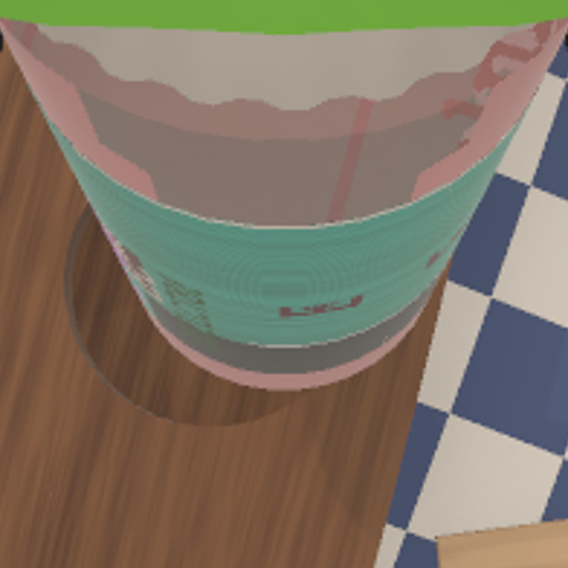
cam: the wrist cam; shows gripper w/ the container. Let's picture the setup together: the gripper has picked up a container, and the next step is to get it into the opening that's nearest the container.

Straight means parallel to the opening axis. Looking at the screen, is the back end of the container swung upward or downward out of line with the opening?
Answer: upward
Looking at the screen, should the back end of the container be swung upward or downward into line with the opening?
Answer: downward
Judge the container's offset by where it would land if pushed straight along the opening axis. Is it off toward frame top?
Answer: Yes
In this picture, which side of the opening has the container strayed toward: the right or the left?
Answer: It has strayed toward the right.
